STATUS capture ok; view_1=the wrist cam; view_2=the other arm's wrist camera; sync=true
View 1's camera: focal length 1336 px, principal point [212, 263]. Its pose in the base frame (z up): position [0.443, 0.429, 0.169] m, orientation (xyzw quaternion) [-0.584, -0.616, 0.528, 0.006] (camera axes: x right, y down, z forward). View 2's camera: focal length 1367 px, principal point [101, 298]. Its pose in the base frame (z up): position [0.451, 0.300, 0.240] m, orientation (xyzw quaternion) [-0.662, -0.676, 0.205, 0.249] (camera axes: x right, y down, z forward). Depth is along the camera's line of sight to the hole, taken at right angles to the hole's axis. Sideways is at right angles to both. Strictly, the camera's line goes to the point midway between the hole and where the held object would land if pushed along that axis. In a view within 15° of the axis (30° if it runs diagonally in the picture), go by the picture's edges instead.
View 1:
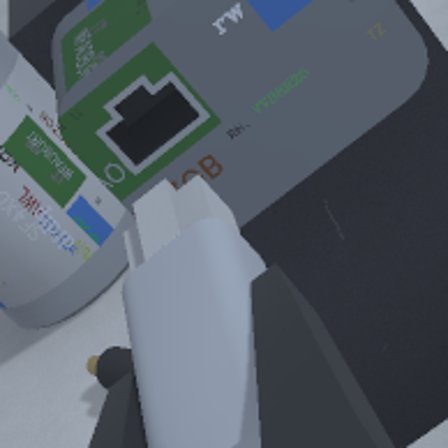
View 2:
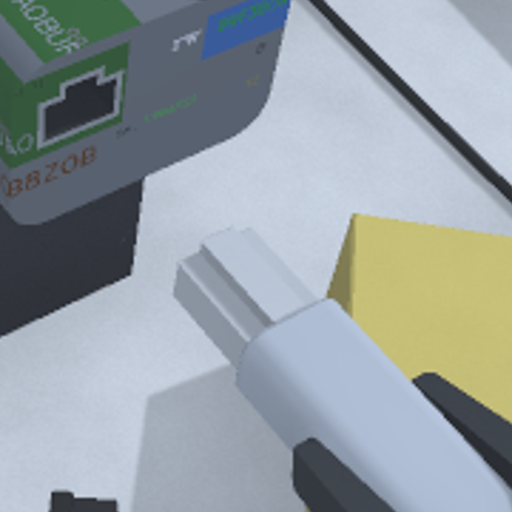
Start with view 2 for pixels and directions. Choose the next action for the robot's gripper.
It's lined up and straight, so push it straight in.
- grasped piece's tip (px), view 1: [177, 221]
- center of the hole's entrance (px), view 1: [153, 124]
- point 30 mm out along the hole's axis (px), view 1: [176, 216]
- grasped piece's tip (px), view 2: [210, 259]
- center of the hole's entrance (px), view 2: [79, 109]
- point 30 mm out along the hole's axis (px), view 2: [204, 253]
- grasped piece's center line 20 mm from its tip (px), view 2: [307, 369]
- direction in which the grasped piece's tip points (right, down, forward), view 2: [-0.56, -0.68, 0.48]
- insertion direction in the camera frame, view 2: [-0.55, -0.69, 0.48]
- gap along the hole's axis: 31.3 mm
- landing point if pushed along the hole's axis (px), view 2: [79, 109]
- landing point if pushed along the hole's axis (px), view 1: [153, 124]
